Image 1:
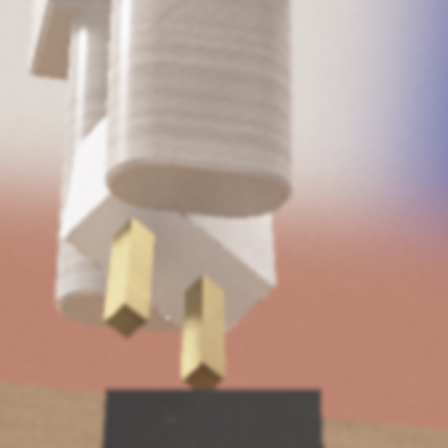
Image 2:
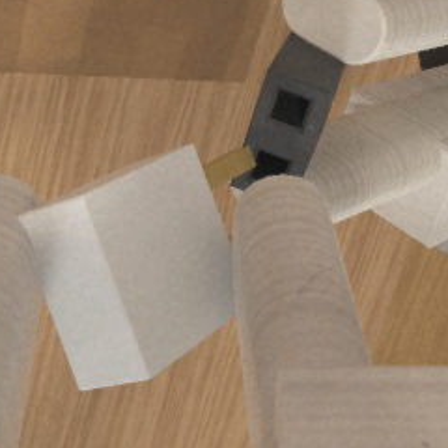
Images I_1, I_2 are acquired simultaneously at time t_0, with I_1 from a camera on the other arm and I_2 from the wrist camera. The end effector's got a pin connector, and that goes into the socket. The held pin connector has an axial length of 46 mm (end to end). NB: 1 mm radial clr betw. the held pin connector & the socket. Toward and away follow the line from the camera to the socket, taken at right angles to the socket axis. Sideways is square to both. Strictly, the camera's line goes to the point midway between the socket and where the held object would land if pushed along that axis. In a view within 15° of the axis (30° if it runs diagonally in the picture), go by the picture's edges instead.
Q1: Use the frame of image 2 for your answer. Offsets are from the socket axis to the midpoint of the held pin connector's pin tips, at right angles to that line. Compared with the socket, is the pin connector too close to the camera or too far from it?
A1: Too far
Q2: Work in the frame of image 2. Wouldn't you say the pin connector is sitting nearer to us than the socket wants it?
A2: No
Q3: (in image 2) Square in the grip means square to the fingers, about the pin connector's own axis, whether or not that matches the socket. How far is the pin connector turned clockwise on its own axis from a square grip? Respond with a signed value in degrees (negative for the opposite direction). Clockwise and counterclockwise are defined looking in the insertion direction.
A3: -26.0
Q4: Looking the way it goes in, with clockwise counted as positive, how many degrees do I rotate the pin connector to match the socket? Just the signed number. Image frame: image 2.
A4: +43.0
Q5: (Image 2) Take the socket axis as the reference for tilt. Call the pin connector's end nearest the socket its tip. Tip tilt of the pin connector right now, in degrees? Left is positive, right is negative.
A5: -18.5°
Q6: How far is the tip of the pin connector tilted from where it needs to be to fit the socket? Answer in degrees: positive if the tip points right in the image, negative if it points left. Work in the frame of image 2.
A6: +18.5°
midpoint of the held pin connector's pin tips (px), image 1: (165,350)
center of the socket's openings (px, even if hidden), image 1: (213,416)
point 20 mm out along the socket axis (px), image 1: (215,280)
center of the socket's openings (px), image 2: (278,141)
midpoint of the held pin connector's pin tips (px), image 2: (256,192)
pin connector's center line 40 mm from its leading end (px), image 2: (109,278)
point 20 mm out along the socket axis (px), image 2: (254,190)
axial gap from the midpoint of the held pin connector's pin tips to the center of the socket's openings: 9.5 mm
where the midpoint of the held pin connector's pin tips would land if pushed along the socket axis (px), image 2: (268,168)
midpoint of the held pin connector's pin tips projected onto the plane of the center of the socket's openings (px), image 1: (162,417)
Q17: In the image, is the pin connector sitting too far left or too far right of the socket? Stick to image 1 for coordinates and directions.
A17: Left
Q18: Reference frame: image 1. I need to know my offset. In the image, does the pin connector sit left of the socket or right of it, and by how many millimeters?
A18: Left of it, 5.7 mm
